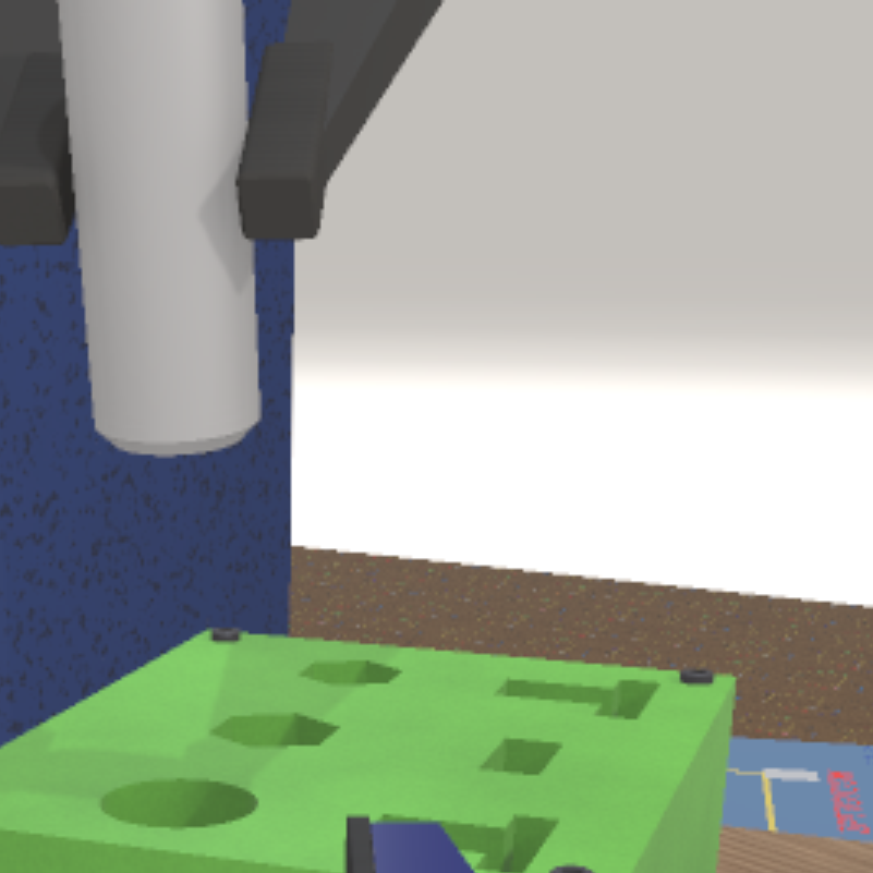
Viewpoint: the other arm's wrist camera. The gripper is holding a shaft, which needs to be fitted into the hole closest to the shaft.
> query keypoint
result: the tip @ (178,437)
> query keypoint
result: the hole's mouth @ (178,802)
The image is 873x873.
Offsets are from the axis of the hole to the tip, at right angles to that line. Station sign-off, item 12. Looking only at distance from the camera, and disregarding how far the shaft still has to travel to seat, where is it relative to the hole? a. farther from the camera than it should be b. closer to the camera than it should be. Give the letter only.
a
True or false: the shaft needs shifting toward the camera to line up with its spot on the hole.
True
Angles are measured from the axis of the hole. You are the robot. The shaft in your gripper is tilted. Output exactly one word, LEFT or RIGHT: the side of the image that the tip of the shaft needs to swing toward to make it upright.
LEFT
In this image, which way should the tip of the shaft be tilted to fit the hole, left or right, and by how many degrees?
Left, 3 degrees
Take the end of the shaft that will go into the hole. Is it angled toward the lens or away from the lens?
Away from the lens
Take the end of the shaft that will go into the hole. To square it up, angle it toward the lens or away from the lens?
Toward the lens
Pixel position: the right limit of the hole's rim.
(258,802)
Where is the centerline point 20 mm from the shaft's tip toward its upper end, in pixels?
(166,258)
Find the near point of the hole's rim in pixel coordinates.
(179,828)
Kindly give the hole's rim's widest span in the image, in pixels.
159
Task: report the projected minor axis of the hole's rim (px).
49
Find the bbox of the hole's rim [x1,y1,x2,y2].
[99, 778, 258, 828]
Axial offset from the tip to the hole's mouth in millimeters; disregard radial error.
44.3 mm
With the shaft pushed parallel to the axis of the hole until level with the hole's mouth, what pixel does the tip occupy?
(181,797)
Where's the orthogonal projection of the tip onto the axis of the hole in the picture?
(175,439)
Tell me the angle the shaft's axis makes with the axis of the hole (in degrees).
8
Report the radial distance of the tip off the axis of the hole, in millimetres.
2.0
